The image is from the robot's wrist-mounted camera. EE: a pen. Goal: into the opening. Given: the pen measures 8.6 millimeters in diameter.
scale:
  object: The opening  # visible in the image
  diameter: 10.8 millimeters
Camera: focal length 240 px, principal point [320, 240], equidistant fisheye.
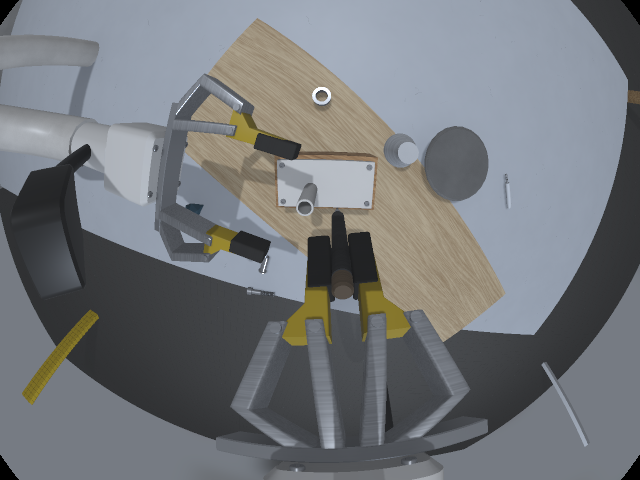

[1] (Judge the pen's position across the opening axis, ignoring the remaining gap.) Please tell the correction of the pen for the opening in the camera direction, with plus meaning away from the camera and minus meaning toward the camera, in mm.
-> +3.2 mm
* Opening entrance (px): [304, 207]
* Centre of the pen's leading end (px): [337, 208]
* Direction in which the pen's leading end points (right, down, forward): [0.04, -0.43, 0.90]
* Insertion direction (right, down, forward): [0.04, -0.43, 0.90]
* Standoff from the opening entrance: 1.6 mm
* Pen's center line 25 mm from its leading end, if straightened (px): [338, 219]
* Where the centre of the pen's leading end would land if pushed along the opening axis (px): [337, 207]
